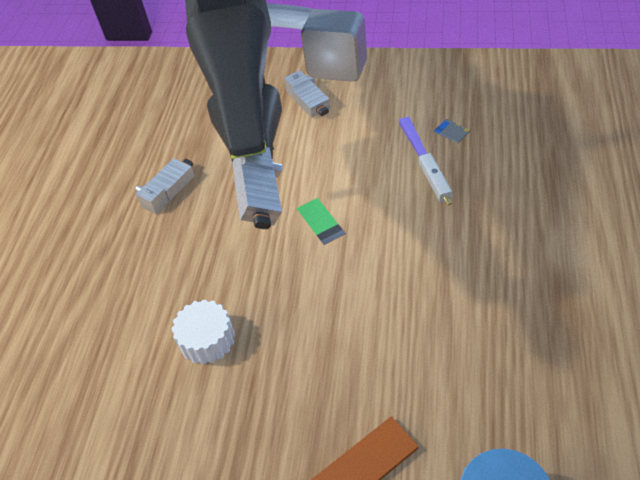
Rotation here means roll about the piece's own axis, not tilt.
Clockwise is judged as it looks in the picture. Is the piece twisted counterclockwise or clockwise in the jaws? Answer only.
clockwise

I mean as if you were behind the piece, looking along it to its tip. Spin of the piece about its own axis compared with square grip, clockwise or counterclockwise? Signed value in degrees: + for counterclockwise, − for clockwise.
31
